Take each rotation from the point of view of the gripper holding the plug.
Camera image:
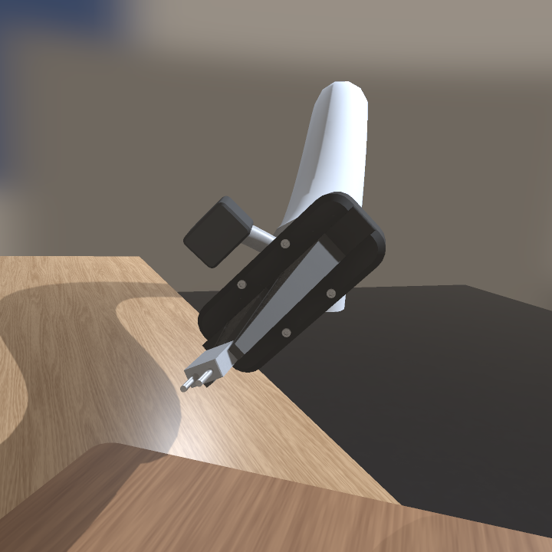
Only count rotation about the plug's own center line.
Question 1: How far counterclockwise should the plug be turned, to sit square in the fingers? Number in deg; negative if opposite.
-20
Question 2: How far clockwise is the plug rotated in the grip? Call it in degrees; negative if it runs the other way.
-20
